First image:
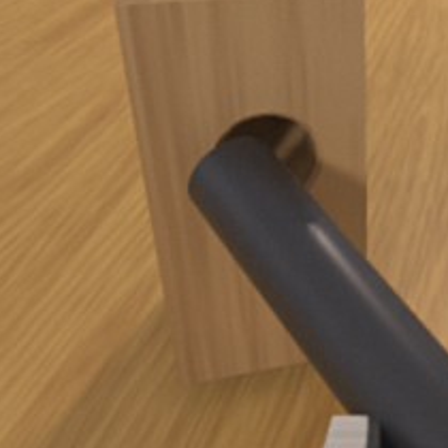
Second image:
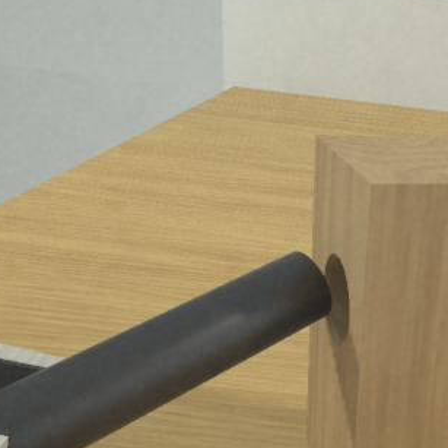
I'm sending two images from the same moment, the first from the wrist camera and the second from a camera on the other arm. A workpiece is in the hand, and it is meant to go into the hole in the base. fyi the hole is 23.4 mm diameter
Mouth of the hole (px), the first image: (268,162)
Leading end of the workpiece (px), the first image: (231,174)
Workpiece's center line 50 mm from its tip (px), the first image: (359,333)
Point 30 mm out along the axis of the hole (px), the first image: (288,235)
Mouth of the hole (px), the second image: (336,299)
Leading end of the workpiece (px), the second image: (309,284)
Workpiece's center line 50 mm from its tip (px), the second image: (147,366)
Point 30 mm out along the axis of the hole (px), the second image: (225,307)
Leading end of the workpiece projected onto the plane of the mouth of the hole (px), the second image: (327,283)
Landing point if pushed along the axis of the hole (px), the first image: (229,162)
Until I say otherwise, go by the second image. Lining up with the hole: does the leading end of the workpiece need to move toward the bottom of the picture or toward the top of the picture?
Down
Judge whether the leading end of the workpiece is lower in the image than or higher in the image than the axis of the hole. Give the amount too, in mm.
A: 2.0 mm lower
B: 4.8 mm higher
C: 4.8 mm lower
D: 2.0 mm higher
B
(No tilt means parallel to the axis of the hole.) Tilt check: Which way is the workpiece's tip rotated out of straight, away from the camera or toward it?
The tip is rotated 15° away from the camera.
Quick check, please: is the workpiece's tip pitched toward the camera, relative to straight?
No
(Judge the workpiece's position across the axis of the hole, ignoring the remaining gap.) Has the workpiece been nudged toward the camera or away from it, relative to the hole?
Away from it
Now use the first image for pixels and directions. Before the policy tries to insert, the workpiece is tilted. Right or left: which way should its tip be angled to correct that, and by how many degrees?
Right, 20 degrees
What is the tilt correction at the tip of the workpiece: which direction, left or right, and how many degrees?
Right, 20°
